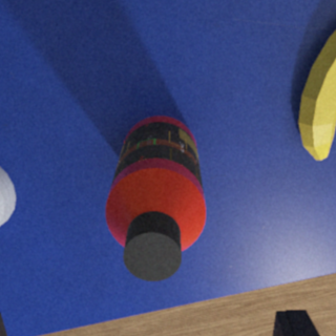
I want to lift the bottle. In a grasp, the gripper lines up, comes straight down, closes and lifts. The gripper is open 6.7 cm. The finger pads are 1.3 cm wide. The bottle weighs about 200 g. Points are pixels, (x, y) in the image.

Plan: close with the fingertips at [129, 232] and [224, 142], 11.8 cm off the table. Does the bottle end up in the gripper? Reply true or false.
false
